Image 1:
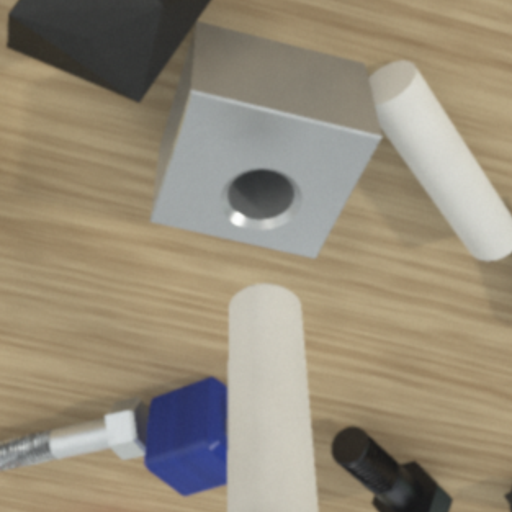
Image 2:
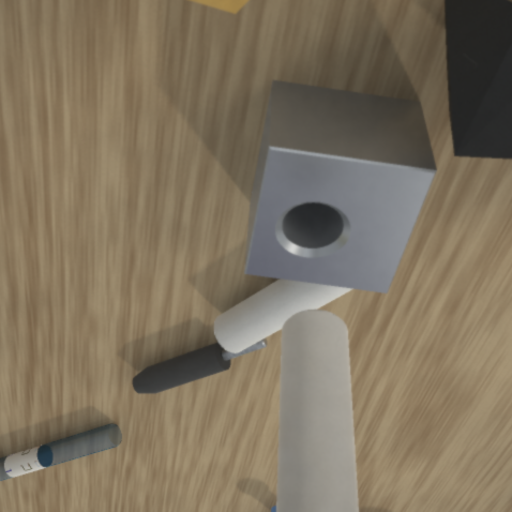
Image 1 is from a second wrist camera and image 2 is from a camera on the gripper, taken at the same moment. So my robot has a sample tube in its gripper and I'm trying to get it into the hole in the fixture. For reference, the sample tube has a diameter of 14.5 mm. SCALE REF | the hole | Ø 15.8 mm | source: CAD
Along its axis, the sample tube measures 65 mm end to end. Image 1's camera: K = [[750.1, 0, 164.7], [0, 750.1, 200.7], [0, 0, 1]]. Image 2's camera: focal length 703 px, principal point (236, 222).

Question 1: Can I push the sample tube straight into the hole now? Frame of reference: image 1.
Yes. It's lined up and straight, so slide it straight in.
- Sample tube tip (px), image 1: (264, 304)
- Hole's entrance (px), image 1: (260, 200)
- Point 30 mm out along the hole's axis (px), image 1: (264, 296)
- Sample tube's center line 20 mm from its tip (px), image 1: (267, 388)
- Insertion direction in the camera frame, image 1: [0.07, -0.66, 0.75]
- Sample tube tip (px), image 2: (314, 328)
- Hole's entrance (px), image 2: (312, 230)
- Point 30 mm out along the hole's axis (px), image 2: (314, 320)
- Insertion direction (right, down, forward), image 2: [0.07, -0.66, 0.75]
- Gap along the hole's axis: 32.3 mm
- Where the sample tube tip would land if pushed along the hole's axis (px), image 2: (312, 230)
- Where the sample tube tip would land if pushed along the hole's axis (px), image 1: (261, 200)

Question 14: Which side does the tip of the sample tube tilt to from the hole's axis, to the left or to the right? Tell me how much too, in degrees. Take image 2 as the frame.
0 deg
